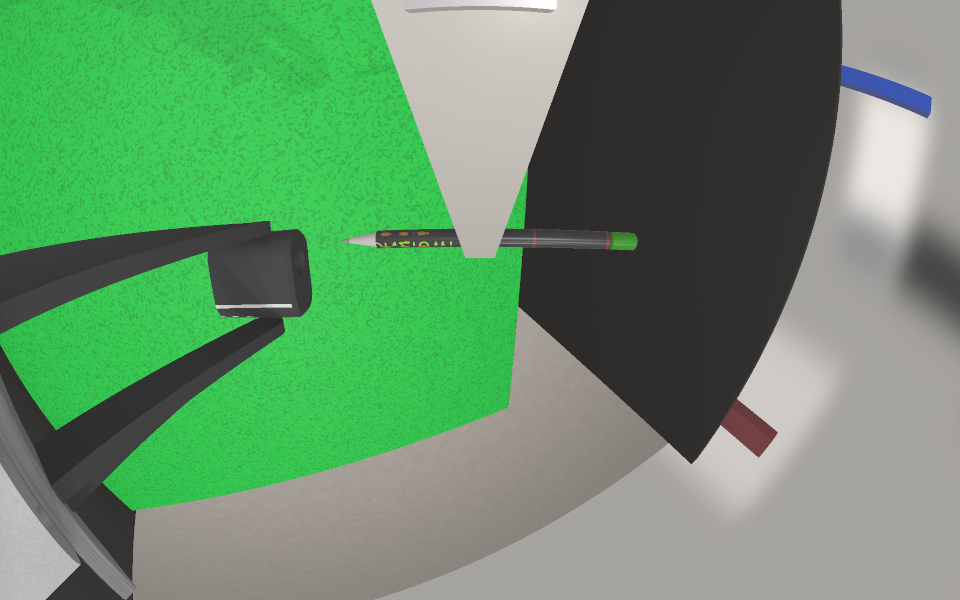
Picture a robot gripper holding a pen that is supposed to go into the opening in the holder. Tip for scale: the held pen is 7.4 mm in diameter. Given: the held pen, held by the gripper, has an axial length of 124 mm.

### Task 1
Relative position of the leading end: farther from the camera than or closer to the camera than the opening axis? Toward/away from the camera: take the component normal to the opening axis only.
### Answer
farther

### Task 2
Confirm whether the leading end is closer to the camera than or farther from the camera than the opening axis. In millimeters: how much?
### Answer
farther, 29.5 mm

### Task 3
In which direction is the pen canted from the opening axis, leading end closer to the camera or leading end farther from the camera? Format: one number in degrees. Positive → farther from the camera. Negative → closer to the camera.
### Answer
5.1

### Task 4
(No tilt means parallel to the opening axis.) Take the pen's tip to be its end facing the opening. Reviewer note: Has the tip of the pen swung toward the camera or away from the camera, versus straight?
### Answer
The tip has swung 5.1° away from the camera.
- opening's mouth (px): (299, 262)
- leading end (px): (340, 240)
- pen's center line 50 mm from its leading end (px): (459, 237)
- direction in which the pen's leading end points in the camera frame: [-1.00, 0.00, 0.00]
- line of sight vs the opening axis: 66.1 degrees

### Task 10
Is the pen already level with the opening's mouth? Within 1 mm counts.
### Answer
no
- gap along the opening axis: 6.5 mm
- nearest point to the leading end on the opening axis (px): (316, 262)
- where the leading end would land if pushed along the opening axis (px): (326, 241)
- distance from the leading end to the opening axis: 30.4 mm
